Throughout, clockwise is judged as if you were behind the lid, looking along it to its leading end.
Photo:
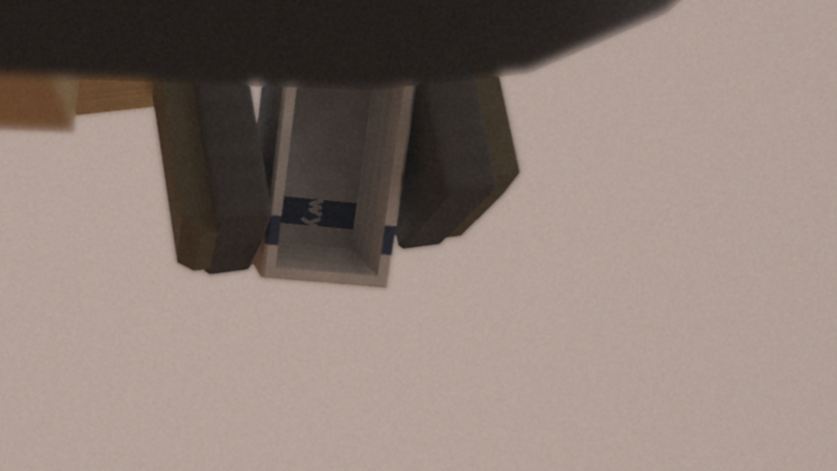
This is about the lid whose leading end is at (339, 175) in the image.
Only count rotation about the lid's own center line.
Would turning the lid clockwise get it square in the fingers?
Yes
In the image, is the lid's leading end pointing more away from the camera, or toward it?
Toward
